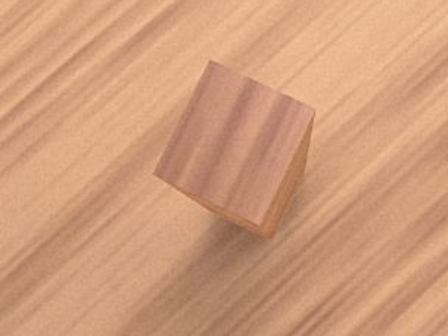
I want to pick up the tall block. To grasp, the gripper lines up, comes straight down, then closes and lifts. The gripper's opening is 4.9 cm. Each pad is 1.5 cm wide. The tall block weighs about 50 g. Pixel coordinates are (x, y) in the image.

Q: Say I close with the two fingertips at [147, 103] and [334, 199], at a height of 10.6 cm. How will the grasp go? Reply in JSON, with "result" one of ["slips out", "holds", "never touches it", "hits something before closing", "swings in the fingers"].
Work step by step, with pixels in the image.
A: Way in: clear.
The fingers overlap it by 1.9 cm from their tips.
Width at the pads: 2.5 cm
Once gripped, the pads press on it head-on.
Weight: about 50 g
Center of mass: [249, 174], 0.1 cm horizontally from the middle of where it's gripped
The pads can hold that.
Answer: {"result": "holds"}
